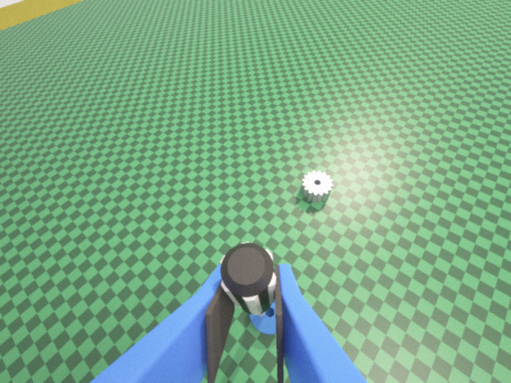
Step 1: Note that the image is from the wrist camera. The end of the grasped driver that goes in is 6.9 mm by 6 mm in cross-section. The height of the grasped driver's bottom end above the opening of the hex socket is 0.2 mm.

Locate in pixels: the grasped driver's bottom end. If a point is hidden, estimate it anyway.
[261, 311]
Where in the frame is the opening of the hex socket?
[269, 312]
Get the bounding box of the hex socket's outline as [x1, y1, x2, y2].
[265, 306, 274, 317]
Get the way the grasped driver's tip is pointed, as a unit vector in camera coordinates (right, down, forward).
[0.07, 0.57, 0.82]
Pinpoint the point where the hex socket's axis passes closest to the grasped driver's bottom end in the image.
[269, 312]
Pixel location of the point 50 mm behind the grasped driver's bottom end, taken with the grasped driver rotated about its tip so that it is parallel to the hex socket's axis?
[256, 297]
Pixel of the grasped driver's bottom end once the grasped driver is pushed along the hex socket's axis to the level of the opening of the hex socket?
[261, 311]
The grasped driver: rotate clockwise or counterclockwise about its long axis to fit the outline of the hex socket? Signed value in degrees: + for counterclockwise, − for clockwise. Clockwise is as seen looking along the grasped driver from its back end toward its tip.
0
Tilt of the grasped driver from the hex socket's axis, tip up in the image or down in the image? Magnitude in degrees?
0°
